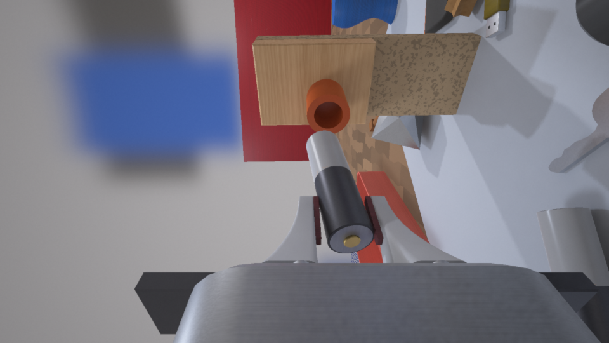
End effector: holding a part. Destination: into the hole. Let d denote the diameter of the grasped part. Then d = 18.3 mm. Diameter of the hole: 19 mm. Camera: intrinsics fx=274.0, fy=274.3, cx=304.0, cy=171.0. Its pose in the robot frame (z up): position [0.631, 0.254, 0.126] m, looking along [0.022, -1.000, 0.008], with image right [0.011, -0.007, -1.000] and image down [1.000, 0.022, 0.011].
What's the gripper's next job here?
Tilt the part's back end 6° left and 5° towards the camera, pivoting on its tip. Shift the part 6 mm right and 1 mm towards the camera. Then push it straight in.
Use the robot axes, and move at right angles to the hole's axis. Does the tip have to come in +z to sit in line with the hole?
no
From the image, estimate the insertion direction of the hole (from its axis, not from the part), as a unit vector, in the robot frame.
[-0.56, -0.83, 0.00]
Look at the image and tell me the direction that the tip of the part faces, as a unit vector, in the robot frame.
[-0.61, -0.78, 0.12]
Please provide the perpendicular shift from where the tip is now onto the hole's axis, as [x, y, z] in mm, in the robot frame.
[-1.7, 1.2, -5.7]
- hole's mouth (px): x=328, y=115
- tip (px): x=322, y=144
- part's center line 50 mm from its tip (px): x=342, y=210
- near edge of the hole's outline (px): x=326, y=101
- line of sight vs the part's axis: 35°
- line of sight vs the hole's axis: 25°
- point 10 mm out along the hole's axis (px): x=329, y=122
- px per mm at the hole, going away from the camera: 1.4
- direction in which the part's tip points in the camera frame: [-0.12, -0.63, 0.77]
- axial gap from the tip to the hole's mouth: 34 mm
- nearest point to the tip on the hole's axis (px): x=332, y=141
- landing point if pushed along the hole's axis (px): x=319, y=118
